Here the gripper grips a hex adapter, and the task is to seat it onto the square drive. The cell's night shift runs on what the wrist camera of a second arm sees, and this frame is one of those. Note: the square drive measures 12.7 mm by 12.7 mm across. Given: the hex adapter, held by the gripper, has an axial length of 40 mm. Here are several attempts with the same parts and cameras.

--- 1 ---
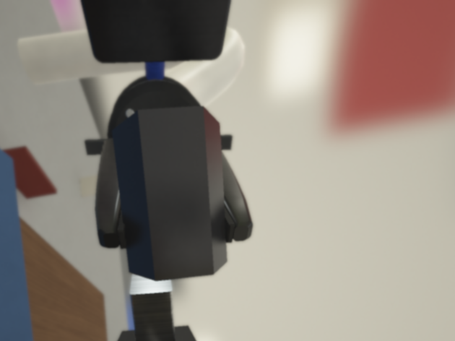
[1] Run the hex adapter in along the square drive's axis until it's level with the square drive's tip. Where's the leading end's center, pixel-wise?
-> x=179, y=284

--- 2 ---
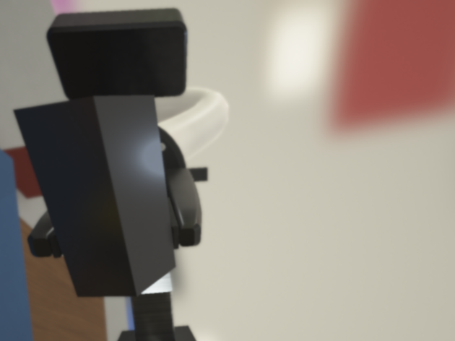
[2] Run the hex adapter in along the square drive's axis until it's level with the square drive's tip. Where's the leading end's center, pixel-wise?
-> x=126, y=295

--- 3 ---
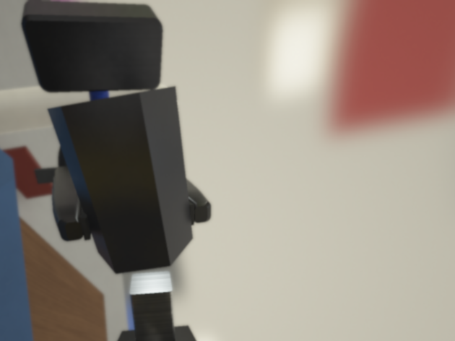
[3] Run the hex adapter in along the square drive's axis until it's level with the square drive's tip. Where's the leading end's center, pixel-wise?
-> x=148, y=277

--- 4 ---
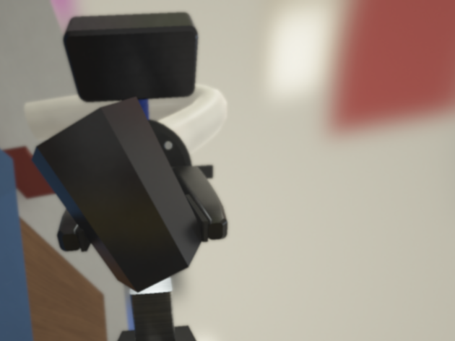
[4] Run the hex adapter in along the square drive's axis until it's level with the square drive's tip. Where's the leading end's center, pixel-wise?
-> x=162, y=282

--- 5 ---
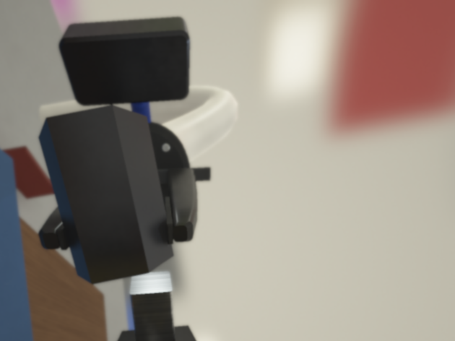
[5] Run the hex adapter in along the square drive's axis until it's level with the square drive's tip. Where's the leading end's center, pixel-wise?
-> x=128, y=284

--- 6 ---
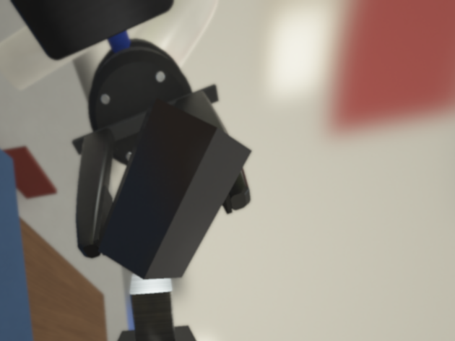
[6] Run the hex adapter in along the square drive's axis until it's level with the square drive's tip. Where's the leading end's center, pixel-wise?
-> x=143, y=277

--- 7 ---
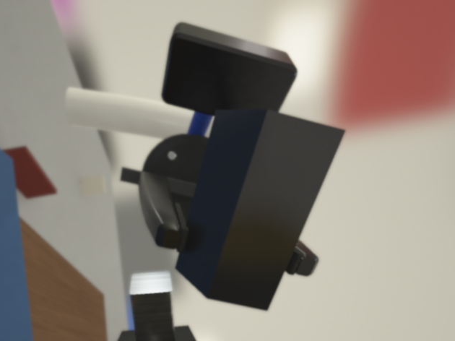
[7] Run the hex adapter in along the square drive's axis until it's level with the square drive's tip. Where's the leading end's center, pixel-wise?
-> x=225, y=292

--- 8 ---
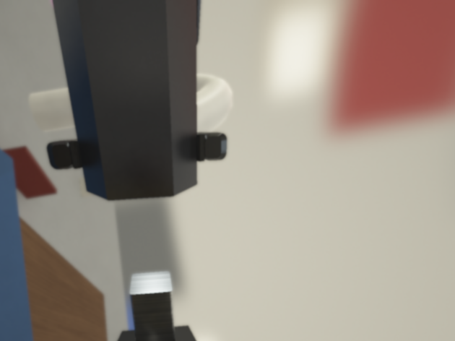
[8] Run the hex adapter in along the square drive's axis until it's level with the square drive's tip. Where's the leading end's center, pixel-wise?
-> x=150, y=282
